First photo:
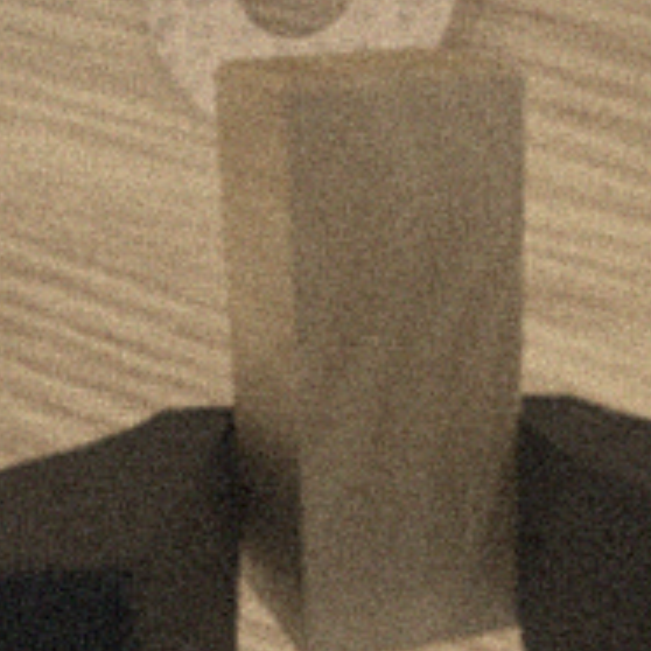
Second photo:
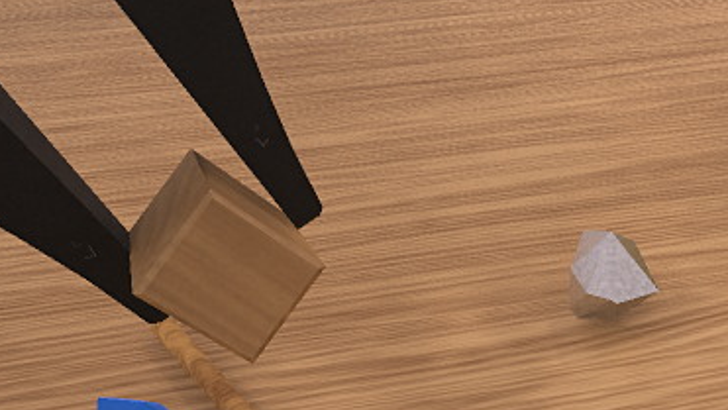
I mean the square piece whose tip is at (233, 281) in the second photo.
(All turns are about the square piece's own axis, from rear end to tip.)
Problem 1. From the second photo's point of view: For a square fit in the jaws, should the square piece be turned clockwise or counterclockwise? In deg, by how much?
Clockwise, 18°

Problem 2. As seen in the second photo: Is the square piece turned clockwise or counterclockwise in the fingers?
Counterclockwise

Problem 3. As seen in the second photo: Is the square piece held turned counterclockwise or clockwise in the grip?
Counterclockwise

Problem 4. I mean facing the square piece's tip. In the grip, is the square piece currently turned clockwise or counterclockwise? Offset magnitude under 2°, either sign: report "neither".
Counterclockwise
